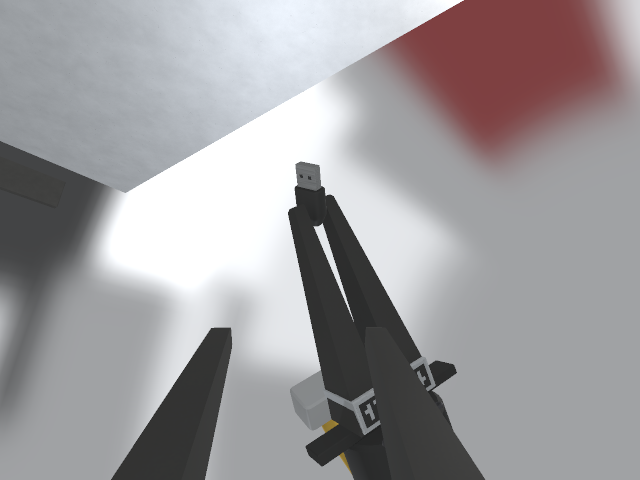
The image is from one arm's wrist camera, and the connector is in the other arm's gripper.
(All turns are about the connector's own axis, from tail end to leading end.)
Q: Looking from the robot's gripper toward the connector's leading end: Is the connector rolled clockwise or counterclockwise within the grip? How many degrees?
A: 18° clockwise

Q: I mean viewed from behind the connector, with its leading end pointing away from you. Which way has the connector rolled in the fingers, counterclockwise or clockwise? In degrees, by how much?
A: 18° clockwise

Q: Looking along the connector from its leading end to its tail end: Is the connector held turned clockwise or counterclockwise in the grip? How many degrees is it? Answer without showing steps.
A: 18° counterclockwise
